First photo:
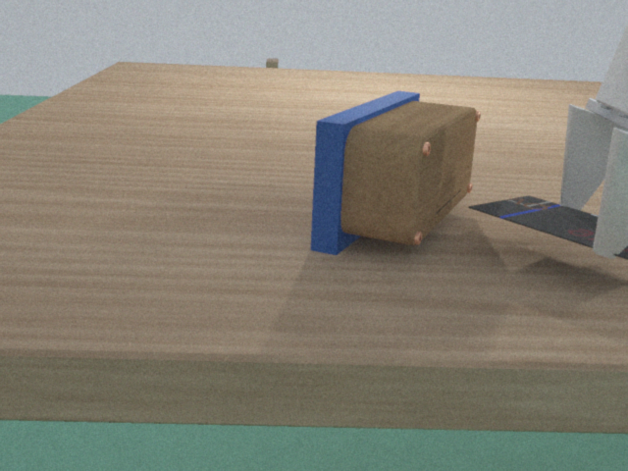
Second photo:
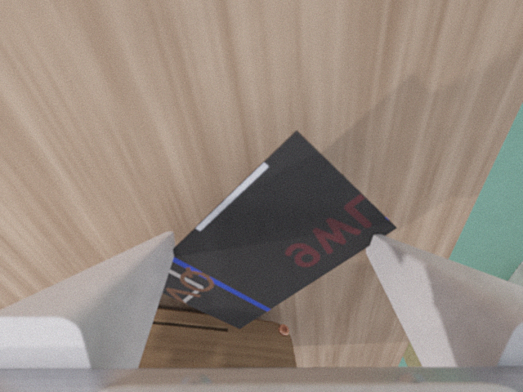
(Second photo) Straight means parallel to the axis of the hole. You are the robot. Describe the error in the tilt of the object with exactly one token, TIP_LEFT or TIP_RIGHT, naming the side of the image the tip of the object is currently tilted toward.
TIP_LEFT

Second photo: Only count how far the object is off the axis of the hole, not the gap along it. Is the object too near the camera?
Yes

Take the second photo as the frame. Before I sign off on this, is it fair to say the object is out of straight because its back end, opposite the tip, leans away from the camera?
Yes

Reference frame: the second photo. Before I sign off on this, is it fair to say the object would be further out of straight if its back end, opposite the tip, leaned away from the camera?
Yes

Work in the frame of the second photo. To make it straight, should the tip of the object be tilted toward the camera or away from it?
The tip should be tilted 5° away from the camera.

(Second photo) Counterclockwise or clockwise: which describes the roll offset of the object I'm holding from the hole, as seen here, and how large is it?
Clockwise, 3°.

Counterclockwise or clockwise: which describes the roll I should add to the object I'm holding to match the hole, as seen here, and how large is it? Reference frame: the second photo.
Counterclockwise, 3°.

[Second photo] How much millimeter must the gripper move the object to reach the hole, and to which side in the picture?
5.1 mm to the left
